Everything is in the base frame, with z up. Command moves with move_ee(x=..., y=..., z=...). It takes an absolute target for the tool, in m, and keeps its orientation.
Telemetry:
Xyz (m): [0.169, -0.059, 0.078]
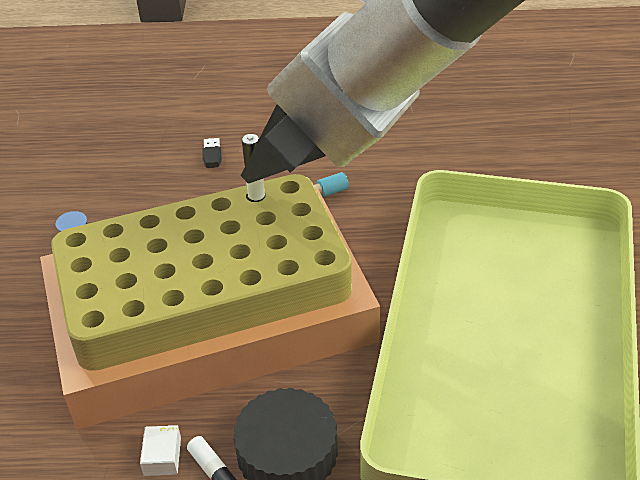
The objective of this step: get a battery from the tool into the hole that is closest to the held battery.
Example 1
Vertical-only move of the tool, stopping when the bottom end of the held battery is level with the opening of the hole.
move_ee(x=0.169, y=-0.059, z=0.078)

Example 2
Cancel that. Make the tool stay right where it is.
move_ee(x=0.169, y=-0.059, z=0.078)
